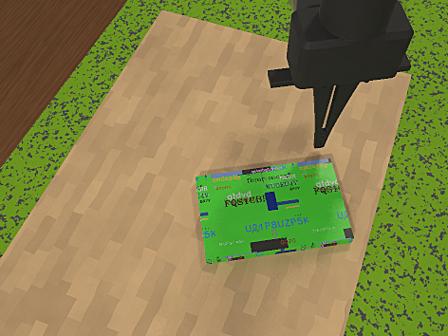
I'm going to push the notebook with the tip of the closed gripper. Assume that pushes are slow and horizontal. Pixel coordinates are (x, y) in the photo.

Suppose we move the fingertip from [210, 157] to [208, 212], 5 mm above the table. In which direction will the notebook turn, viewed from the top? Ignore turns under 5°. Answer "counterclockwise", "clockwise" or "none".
counterclockwise
